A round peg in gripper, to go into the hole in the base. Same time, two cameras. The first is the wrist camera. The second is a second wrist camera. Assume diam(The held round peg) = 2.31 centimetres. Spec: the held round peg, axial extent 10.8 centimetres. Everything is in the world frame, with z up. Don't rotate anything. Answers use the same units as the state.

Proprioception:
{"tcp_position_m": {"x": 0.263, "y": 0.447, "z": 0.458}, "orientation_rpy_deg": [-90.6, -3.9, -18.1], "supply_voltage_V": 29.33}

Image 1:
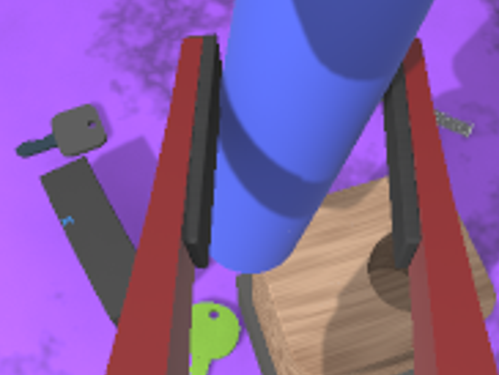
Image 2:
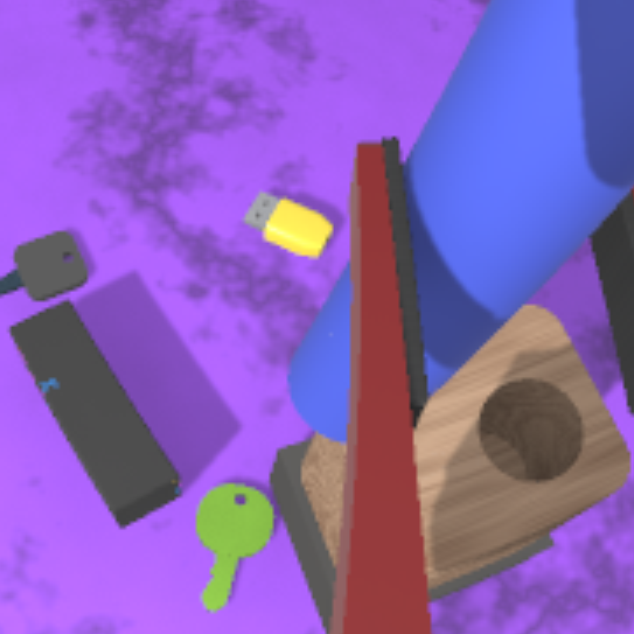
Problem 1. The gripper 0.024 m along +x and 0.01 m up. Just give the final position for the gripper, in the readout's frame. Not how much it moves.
{"x": 0.287, "y": 0.447, "z": 0.468}
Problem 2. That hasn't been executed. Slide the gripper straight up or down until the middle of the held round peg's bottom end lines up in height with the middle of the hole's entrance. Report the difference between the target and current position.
{"x": 0.000, "y": 0.000, "z": -0.026}
